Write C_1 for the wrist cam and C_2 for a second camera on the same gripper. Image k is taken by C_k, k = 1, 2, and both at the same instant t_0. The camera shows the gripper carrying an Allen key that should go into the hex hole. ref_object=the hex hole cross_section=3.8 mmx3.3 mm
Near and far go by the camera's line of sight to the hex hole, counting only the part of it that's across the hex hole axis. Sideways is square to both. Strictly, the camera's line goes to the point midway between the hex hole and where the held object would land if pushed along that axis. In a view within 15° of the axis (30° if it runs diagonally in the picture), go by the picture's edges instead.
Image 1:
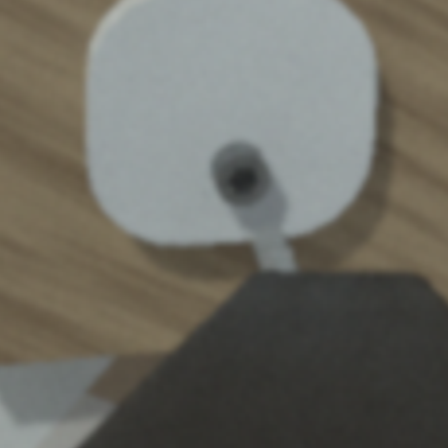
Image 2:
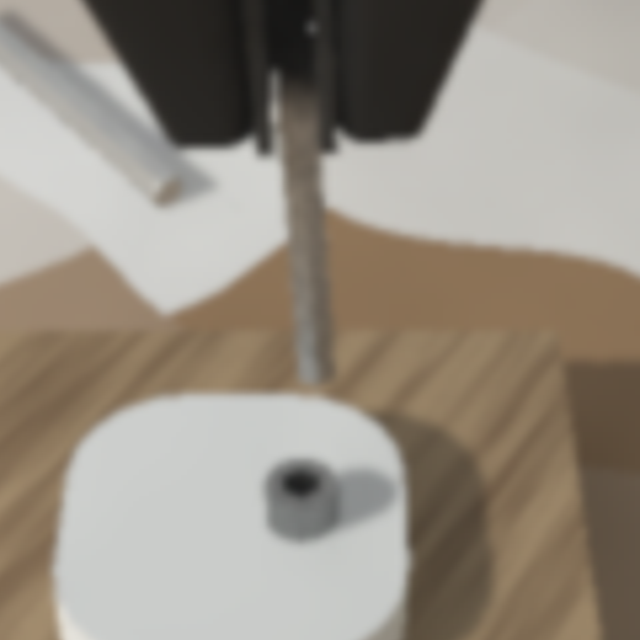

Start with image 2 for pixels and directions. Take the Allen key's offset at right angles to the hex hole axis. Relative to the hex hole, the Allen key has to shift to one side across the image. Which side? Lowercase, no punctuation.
left

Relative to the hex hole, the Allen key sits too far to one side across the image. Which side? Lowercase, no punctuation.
right

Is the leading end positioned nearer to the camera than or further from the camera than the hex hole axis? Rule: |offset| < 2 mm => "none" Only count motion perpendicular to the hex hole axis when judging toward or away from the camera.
none

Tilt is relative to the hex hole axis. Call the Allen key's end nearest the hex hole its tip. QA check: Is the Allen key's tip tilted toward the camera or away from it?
The tip is tilted 3° away from the camera.

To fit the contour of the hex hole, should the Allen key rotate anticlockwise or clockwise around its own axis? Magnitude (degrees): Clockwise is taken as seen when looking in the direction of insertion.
Can't tell exactly from this view: probably between 26° clockwise and 6° anticlockwise. A closer look or another angle would help.
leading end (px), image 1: (269, 238)
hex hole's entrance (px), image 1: (243, 180)
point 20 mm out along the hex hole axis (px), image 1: (278, 259)
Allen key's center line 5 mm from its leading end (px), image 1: (276, 257)
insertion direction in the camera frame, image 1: [-0.26, -0.21, 0.94]
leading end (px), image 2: (317, 374)
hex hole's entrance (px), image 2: (301, 483)
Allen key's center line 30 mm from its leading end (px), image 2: (295, 75)
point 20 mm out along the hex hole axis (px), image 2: (298, 305)
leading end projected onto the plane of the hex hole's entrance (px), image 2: (318, 477)
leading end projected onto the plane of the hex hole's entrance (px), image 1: (249, 192)

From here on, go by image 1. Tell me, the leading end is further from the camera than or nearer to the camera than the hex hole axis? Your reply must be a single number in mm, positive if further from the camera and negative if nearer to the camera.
1.6
